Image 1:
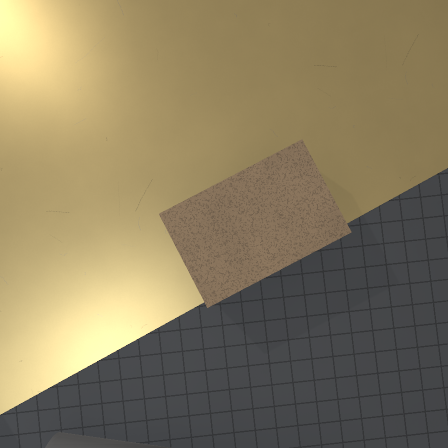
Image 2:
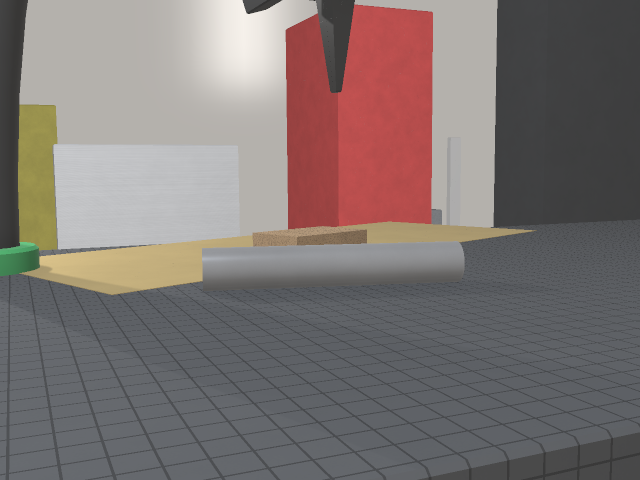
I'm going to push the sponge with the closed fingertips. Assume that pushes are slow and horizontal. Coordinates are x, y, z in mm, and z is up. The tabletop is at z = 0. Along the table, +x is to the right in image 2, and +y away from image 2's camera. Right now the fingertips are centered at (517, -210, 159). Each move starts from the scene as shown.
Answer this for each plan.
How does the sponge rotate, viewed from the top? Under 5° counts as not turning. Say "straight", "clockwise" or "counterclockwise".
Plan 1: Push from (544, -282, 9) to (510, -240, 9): counterclockwise
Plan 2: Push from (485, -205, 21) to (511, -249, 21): clockwise
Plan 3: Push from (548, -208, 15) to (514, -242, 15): straight
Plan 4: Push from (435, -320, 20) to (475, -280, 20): straight
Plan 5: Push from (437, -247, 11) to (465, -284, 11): counterclockwise
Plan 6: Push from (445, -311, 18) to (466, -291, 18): straight
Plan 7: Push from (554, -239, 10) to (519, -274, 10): clockwise
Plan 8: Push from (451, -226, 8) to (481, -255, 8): straight
